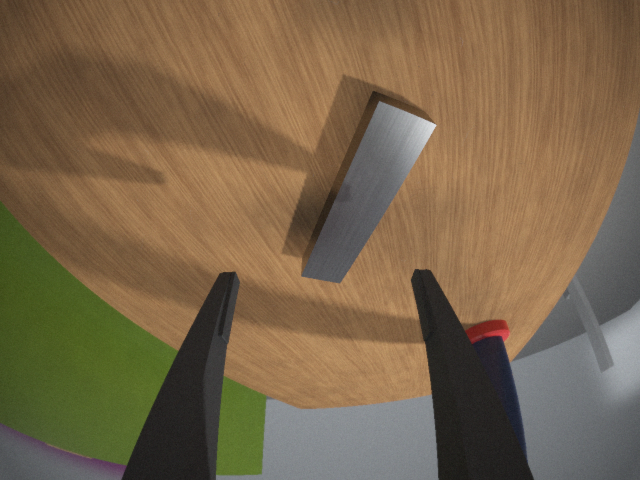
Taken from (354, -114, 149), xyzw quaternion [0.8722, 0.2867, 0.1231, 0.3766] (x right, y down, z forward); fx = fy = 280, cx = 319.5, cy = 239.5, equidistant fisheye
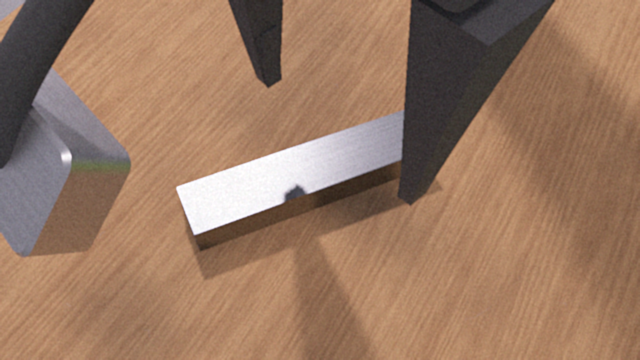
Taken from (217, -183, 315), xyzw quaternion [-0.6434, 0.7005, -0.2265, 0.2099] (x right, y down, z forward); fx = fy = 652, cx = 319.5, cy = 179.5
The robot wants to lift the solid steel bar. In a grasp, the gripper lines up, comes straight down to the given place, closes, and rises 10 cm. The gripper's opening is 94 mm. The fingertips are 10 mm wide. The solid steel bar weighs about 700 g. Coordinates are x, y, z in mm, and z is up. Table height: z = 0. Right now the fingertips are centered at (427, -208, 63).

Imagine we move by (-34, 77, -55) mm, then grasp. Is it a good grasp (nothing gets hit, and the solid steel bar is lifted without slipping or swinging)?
No

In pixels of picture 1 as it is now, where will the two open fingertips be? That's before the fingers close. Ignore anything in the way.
(268, 87) and (449, 93)

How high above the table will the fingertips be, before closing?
8 mm

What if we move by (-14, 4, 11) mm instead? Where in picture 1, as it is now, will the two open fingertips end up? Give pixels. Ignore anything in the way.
(212, 280) and (406, 278)

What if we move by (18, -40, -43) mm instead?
(249, 264) and (374, 262)
